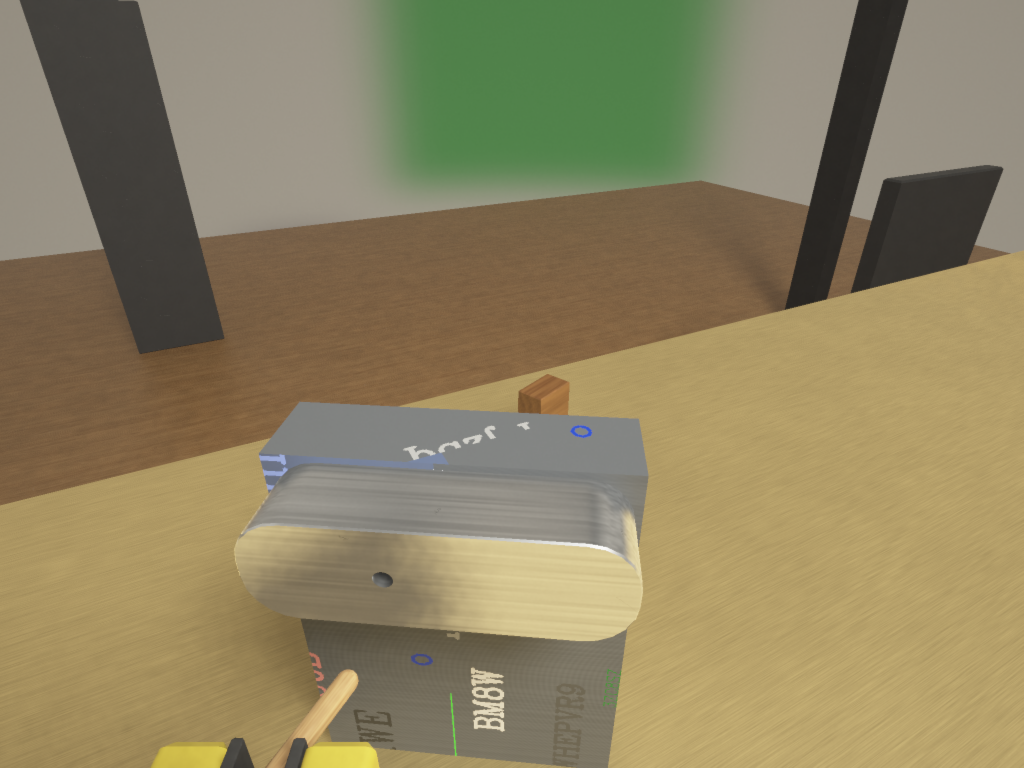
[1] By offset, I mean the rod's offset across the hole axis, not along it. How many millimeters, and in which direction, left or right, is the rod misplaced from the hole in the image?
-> 1.0 mm, right
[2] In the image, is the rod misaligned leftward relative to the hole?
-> No
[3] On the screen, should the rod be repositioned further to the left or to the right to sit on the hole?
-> It should be repositioned further to the left.
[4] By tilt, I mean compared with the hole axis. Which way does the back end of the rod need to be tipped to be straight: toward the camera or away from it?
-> The back end needs to be tipped toward the camera.
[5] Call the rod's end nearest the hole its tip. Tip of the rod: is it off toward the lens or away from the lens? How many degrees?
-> Toward the lens, 7°
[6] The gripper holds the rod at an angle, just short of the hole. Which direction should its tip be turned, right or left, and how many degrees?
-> Left, 18 degrees
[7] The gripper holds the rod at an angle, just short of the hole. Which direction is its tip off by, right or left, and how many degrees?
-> Right, 18 degrees
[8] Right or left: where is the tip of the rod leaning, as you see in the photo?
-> right
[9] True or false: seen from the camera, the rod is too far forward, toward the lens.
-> False
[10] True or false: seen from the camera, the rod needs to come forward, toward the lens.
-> True
